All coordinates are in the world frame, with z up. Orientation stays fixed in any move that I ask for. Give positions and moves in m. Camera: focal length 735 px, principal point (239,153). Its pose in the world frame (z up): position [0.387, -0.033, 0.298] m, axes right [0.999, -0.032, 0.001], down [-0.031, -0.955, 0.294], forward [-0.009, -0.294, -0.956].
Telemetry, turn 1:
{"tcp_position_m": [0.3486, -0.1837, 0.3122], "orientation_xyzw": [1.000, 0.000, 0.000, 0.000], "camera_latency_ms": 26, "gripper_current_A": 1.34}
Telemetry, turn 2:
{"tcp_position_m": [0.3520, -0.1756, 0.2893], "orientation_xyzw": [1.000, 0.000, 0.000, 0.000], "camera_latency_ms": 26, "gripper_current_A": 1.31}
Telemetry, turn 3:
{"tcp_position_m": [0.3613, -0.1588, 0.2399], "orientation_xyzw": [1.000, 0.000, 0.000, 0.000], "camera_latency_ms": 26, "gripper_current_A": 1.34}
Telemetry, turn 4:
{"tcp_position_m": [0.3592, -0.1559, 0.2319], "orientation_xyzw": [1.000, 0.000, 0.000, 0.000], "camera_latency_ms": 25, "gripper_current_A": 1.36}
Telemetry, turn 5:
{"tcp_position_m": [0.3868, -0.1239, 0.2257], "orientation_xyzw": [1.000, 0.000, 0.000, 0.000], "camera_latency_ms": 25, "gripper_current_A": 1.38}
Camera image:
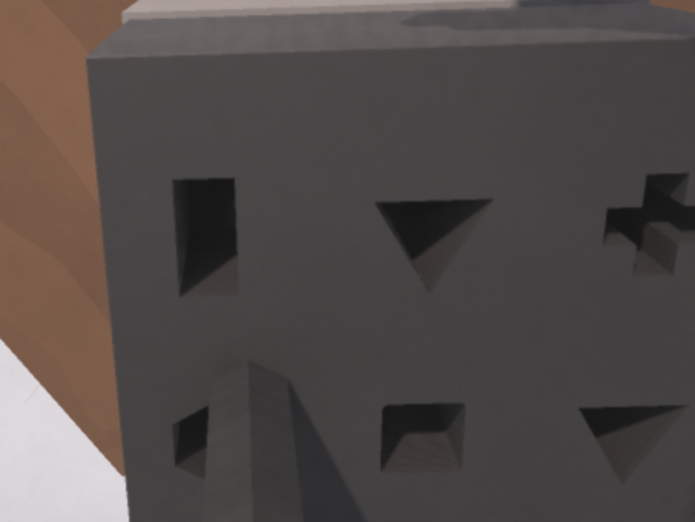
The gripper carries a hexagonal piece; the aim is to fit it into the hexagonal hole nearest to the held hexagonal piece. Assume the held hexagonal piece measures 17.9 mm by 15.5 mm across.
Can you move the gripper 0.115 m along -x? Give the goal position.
[0.2718, -0.1239, 0.2257]
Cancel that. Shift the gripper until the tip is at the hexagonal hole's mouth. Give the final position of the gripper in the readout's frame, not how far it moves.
[0.3796, -0.1355, 0.2255]
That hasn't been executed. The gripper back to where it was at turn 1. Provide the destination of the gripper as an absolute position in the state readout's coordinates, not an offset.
[0.3486, -0.1837, 0.3122]
